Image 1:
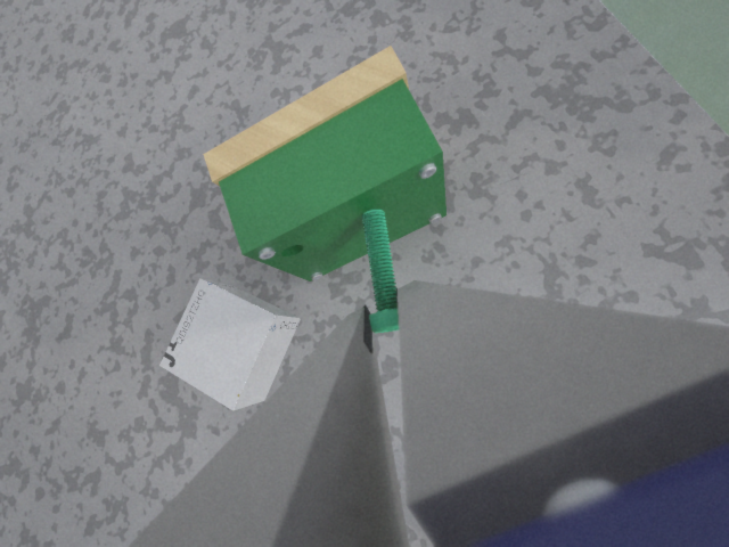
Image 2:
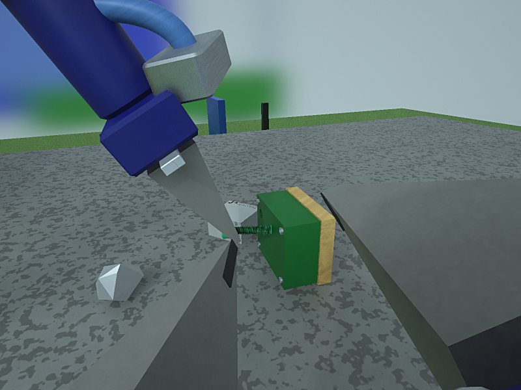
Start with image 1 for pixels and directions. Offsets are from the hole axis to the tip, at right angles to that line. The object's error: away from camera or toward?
Toward the camera.
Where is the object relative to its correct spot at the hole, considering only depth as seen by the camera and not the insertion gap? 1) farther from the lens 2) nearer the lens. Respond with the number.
2
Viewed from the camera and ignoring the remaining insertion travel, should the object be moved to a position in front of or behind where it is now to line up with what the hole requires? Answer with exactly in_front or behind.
behind
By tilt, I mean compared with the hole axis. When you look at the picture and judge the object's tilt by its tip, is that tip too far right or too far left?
The tip is too far right.
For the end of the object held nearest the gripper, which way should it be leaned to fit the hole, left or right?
right
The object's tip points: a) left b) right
b
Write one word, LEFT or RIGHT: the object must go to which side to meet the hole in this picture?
LEFT
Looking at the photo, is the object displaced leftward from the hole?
No
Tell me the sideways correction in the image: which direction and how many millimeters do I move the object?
Left, 30.5 mm
